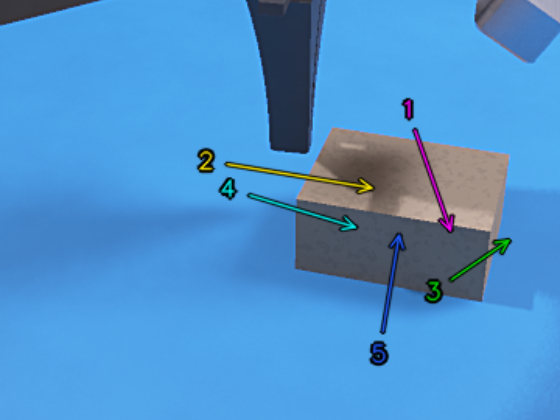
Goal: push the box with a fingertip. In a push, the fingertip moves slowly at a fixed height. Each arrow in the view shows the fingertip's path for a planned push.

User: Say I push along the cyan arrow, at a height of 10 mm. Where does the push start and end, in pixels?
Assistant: From (249, 195) to (355, 227)

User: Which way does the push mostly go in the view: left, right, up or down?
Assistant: right

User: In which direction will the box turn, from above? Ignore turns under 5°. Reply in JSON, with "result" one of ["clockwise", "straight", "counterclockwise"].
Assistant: {"result": "counterclockwise"}
